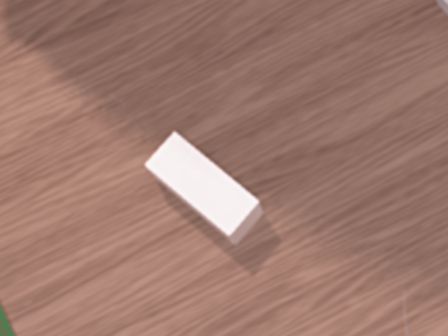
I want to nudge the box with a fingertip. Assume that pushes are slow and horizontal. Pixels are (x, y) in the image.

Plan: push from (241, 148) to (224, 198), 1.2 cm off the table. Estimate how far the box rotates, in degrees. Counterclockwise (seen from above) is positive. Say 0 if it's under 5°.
-32
